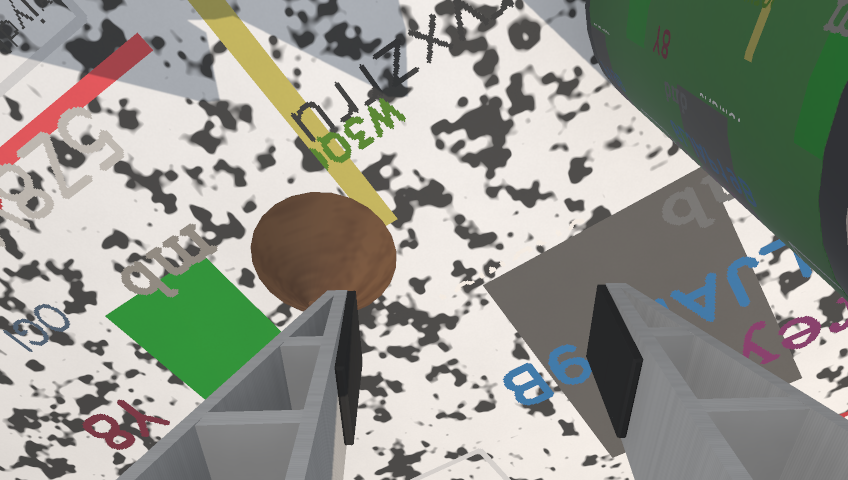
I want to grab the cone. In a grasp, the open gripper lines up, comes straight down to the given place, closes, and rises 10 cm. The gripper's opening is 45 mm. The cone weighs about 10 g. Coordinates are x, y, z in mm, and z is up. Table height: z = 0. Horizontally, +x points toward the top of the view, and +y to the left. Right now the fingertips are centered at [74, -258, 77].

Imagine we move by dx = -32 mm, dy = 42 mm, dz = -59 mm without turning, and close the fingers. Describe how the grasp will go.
It slips out of the fingers as they lift.
